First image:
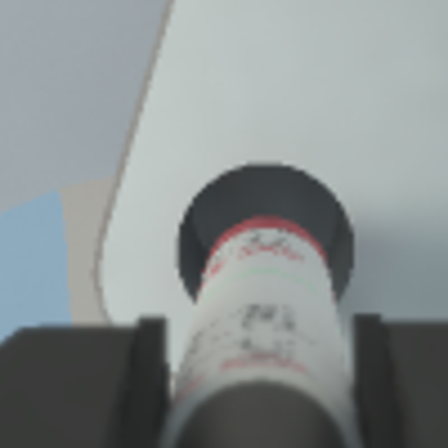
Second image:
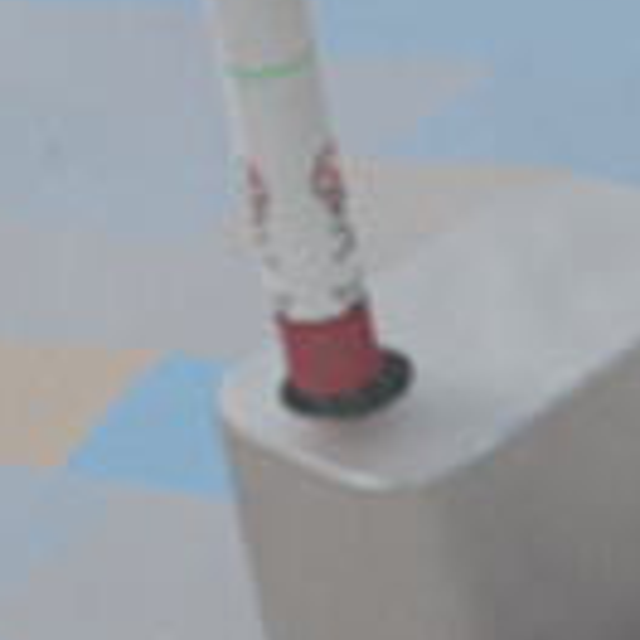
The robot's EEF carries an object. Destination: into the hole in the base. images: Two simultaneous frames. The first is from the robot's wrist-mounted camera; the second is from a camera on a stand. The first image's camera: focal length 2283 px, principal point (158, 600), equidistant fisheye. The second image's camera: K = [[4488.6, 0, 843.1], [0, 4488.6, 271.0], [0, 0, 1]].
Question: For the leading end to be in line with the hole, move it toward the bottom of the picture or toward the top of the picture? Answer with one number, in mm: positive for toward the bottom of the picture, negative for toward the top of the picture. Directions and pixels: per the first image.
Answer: -1.8
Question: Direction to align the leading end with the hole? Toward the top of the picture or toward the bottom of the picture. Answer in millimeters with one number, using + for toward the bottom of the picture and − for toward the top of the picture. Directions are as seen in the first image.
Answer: -1.8
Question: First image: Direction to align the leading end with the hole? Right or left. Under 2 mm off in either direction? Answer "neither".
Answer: neither
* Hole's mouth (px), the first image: (265, 251)
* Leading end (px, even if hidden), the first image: (267, 276)
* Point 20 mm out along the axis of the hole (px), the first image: (265, 281)
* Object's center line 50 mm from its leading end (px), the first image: (263, 379)
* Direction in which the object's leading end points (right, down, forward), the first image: [0.05, -0.26, 0.97]
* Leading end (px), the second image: (336, 374)
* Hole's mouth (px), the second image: (347, 381)
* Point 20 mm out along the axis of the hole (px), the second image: (312, 216)
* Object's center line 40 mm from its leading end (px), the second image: (263, 32)
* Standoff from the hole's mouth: 2.1 mm
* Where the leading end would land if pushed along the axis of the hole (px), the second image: (339, 391)
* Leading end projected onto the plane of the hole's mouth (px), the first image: (267, 273)
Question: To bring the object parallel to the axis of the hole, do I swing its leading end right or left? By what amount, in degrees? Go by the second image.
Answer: 0°
